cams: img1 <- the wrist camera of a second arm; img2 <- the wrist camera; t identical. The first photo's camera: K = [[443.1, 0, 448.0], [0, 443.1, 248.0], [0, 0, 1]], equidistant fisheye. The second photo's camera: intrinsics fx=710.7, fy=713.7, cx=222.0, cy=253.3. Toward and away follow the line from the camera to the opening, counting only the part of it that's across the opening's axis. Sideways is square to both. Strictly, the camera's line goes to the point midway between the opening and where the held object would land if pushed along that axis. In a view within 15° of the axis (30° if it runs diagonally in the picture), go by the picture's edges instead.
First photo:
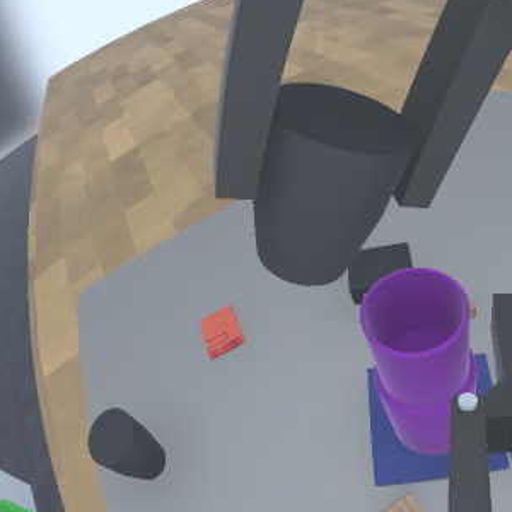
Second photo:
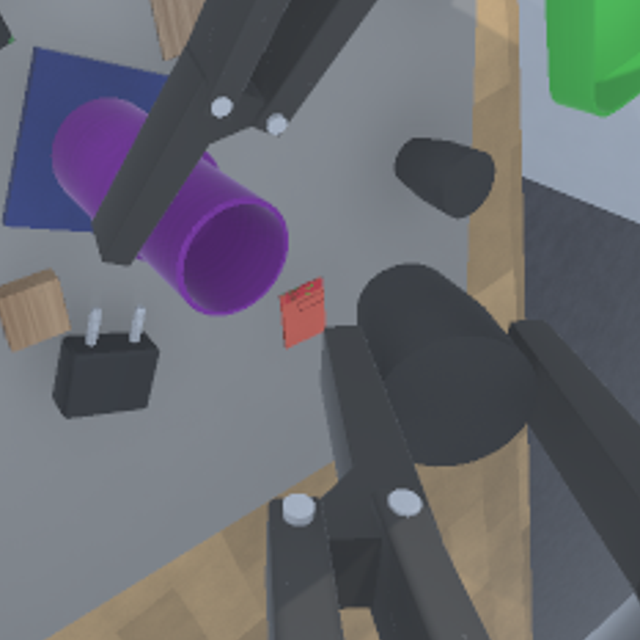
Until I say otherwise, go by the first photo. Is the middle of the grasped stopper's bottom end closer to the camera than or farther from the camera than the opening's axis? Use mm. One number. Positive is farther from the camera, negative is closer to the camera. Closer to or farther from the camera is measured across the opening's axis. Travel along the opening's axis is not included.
-1

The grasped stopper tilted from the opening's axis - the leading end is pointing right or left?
Left
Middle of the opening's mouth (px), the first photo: [413, 308]
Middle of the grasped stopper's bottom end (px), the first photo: [302, 252]
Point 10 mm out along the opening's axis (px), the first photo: [410, 289]
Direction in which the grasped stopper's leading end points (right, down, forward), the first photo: [-0.39, 0.75, 0.54]
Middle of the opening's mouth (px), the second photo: [235, 259]
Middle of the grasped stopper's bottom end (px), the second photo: [404, 305]
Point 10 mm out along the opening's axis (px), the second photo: [256, 276]
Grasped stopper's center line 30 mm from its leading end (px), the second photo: [445, 384]
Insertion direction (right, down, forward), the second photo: [-0.50, -0.41, 0.76]
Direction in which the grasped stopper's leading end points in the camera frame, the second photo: [-0.04, -0.46, 0.89]
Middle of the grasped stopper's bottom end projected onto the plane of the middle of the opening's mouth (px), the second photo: [311, 242]
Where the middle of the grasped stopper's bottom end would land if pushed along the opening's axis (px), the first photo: [337, 334]

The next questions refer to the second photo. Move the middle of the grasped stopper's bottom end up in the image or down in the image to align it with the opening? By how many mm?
Down, 16 mm

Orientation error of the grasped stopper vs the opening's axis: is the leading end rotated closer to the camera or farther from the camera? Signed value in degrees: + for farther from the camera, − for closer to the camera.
21

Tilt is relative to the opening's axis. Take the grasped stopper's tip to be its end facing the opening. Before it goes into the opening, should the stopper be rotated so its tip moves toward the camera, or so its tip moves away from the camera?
It should be rotated so its tip moves toward the camera.
